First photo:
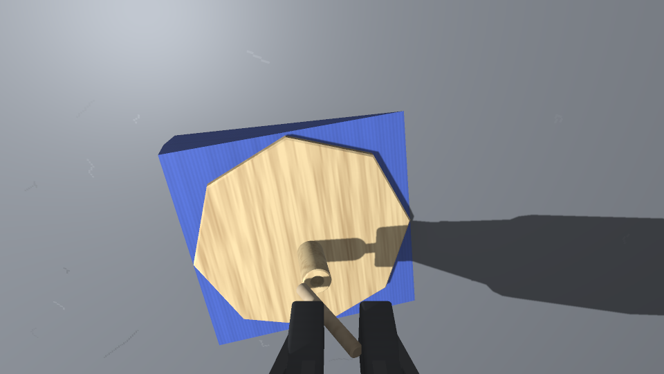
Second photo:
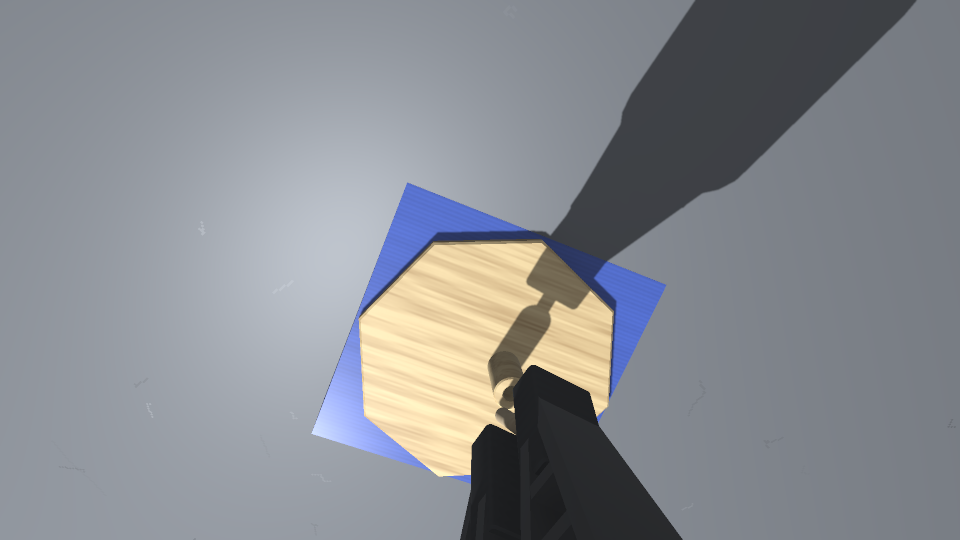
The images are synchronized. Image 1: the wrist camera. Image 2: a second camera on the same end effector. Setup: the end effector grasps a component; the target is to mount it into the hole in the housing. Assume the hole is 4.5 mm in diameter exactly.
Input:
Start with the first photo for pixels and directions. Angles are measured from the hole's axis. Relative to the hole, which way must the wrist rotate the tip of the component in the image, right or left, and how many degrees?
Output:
Right, 20 degrees
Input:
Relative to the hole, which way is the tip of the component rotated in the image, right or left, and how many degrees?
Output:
Left, 20 degrees
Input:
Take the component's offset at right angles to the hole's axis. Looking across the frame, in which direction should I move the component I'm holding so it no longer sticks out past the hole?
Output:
To the right.
